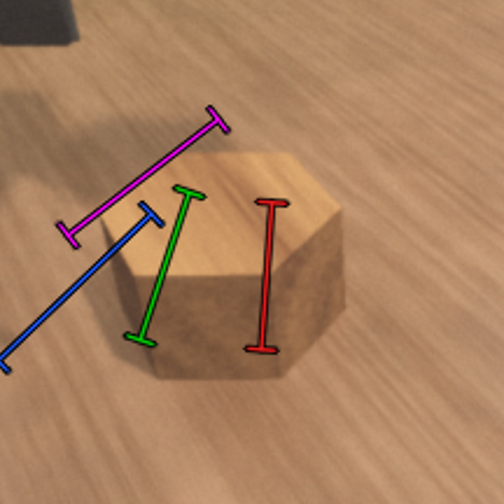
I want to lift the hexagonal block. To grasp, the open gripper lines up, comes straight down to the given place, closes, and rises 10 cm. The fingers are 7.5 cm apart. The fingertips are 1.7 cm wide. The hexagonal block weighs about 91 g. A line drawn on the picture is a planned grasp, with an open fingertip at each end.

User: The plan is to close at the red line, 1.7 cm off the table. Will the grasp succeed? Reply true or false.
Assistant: true
